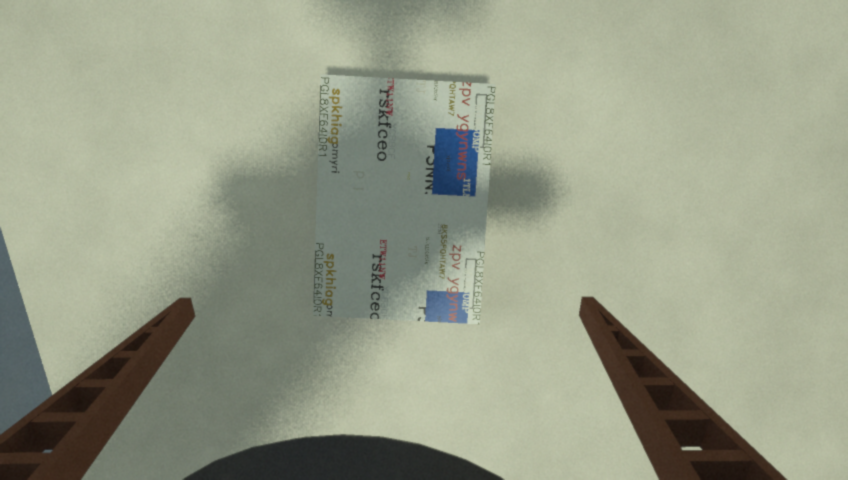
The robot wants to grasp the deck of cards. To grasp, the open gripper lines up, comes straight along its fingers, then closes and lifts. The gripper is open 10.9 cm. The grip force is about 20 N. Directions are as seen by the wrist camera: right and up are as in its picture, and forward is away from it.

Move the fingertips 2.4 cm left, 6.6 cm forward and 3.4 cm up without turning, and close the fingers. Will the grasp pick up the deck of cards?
No.
